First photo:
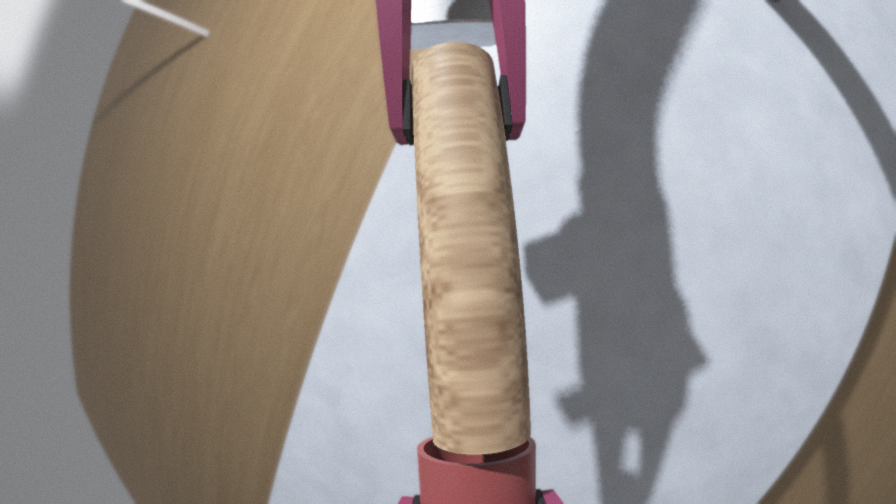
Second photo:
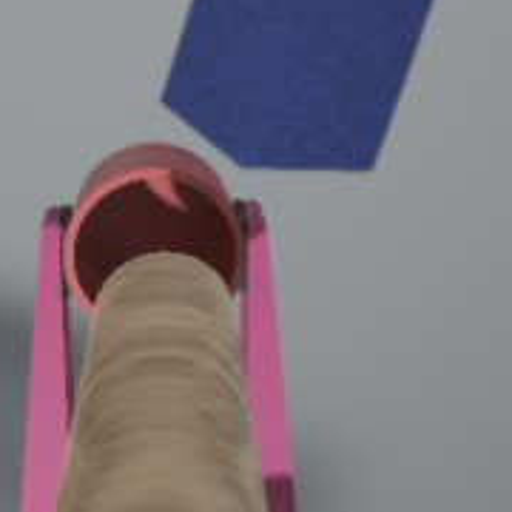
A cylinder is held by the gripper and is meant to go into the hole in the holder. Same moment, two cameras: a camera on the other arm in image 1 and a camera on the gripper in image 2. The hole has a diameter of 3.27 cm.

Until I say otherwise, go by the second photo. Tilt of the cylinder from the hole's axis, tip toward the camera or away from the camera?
Toward

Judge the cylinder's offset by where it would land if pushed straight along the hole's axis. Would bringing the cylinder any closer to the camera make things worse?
No

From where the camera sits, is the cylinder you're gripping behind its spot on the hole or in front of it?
Behind

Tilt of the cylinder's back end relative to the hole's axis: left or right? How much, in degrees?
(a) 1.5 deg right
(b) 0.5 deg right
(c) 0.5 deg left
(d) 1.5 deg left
d

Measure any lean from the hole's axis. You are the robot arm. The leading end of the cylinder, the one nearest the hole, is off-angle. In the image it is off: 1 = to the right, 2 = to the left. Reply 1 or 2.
1
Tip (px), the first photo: (481, 435)
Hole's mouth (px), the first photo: (476, 445)
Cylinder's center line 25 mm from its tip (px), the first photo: (476, 349)
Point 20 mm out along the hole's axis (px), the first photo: (473, 383)
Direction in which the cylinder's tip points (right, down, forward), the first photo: [0.07, 0.99, -0.16]
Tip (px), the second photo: (164, 316)
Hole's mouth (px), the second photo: (154, 256)
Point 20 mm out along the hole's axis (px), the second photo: (156, 284)
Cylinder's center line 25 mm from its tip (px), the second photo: (163, 367)
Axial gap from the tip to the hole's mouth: 6 mm
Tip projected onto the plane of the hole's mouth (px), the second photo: (163, 306)
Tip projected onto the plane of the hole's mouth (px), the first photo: (482, 456)
